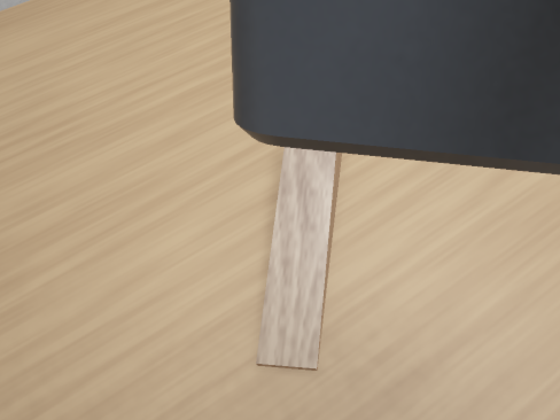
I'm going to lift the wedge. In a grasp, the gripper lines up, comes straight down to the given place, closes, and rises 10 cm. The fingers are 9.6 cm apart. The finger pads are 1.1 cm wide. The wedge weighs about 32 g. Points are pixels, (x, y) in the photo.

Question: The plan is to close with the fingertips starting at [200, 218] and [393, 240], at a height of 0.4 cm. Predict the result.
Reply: It's held firmly, and lifts cleanly.
